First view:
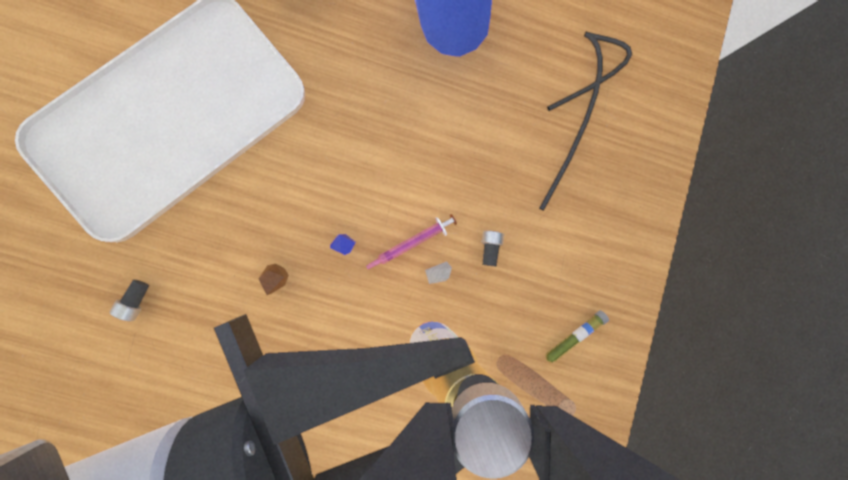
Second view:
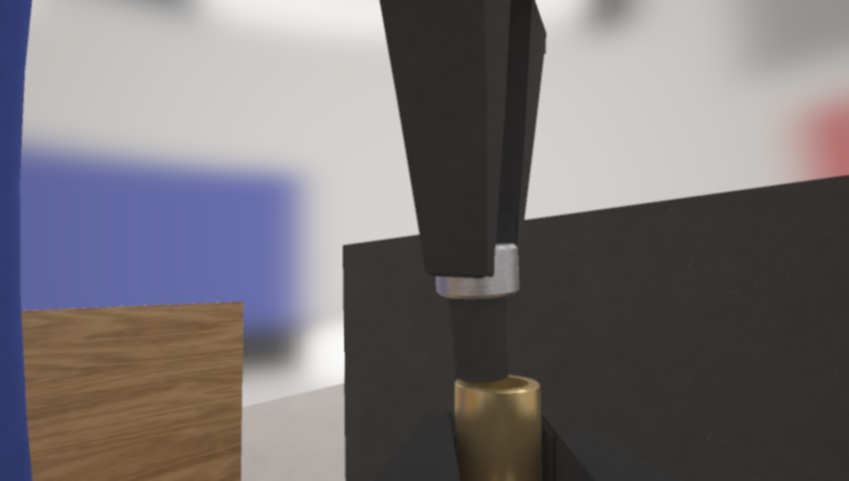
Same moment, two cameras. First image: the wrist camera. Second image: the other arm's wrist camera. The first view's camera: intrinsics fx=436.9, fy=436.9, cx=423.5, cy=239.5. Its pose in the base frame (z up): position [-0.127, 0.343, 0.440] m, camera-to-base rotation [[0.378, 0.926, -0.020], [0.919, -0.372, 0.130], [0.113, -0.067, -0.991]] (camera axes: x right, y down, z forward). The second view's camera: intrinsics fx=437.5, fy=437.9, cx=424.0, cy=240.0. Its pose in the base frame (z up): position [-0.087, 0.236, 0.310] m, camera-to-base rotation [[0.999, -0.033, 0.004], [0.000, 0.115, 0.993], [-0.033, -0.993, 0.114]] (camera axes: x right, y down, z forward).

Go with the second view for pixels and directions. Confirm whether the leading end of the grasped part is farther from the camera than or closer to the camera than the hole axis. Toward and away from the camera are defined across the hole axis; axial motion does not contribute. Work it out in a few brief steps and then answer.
The second view: leading end at (481, 373), hole at (496, 381)
The first view: leading end at (478, 395), hole at (476, 406)
Let g be the gap along the axis, d the offset away from the second view's camera, and s the offset to the right in the second view
s ≈ -4.2 mm
In the second view it looks 2.0 mm out along the axis: 0.98 g + 0.2 d = 2.0
In the first view it looks 3.1 mm across the axis (right is positive): 0.93 d - 0.36 s = 3.1
Solving: g = 1.7 mm, d = 1.7 mm
=> Farther
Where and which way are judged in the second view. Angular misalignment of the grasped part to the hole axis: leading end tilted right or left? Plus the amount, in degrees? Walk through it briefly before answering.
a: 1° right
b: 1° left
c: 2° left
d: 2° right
Leading end at (481, 373)
20 mm back along its center line: (478, 301)
If it were straight, that would be at (480, 300)
The difference has a component of 2.0 px left
At about 3.62 px/mm, that's 2.0 / 3.62 = 0.6 mm
Its rear end leans asin(0.6 / 20) = 2° that way, so its leading end points right
=> d
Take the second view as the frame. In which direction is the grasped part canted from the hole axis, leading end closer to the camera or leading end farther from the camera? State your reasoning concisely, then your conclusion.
If it were straight, the grasped part would be seen about 80° from end-on
It's seen about 72° from end-on
Its rear end leans 80 - 72 = 8° closer to the camera, so its leading end points farther from the camera
=> Farther
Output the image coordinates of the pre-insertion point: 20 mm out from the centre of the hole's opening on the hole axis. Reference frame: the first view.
(491, 428)
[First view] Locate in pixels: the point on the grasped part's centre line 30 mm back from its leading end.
(490, 429)
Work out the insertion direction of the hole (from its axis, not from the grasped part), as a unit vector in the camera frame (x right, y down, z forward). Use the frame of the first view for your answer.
[-0.12, 0.04, 0.99]
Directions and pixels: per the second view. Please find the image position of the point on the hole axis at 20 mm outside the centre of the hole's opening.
(495, 307)
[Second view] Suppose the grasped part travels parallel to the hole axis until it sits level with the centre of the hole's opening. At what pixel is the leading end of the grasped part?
(481, 380)
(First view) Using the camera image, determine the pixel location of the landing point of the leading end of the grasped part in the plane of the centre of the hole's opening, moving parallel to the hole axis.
(477, 393)
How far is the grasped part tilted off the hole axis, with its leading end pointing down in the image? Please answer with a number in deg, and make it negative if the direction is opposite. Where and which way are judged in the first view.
0
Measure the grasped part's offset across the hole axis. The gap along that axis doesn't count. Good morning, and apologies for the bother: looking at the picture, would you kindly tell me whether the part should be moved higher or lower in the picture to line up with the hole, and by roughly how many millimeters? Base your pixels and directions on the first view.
Lower, by 4.5 mm
